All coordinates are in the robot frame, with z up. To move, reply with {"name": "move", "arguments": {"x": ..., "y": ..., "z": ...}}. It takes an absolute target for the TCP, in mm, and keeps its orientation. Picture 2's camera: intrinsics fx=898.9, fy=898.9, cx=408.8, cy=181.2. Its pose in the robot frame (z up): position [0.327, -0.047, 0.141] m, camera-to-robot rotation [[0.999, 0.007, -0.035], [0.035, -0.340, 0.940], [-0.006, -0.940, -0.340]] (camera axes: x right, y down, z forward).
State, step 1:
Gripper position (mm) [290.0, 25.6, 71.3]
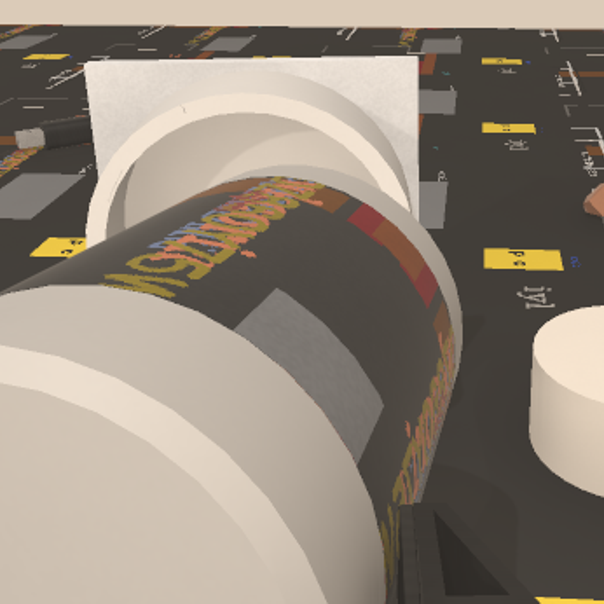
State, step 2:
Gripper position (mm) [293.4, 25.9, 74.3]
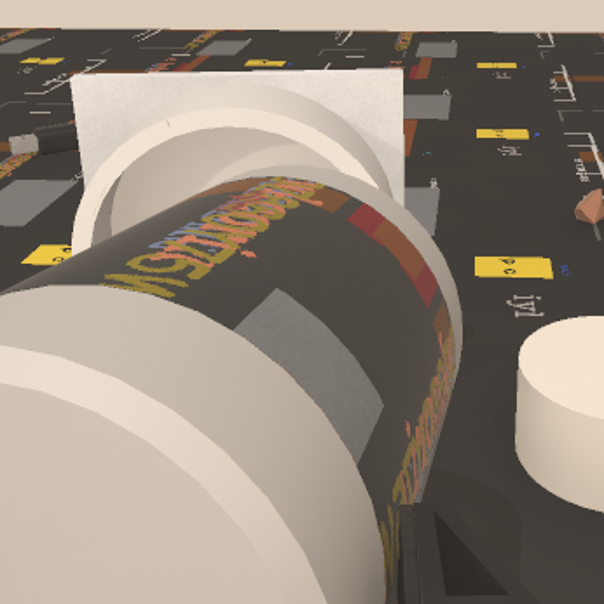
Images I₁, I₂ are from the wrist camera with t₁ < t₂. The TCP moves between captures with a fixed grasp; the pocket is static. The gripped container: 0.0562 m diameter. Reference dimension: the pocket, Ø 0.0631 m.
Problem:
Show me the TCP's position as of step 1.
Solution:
[290.0, 25.6, 71.3]
